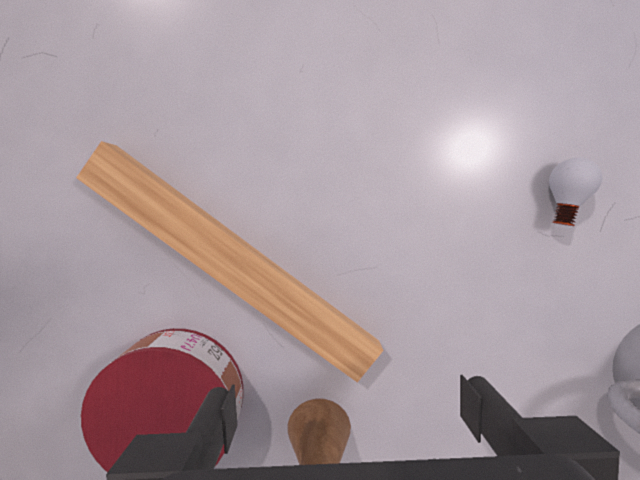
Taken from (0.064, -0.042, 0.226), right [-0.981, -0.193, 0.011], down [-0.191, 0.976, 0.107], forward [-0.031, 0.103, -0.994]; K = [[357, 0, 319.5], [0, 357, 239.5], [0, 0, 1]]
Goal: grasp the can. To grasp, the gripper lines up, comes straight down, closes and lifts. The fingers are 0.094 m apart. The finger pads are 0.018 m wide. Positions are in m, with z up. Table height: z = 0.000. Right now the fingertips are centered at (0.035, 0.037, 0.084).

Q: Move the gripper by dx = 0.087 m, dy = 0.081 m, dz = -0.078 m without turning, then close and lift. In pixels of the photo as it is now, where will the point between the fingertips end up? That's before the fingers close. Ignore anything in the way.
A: (182, 425)

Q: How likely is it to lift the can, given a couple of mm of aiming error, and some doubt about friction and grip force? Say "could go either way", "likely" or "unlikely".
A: likely

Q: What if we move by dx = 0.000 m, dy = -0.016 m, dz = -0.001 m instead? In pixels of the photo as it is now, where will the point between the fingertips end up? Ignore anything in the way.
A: (356, 362)

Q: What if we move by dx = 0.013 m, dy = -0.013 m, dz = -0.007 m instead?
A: (322, 357)
